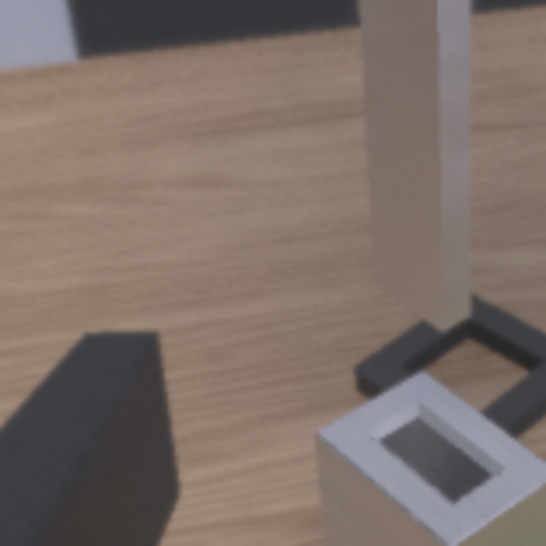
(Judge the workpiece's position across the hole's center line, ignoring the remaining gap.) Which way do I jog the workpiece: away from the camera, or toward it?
toward
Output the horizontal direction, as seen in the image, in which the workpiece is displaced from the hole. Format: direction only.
left
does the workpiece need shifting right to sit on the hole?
yes
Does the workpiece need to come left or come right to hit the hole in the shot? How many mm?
Right, 1.4 mm
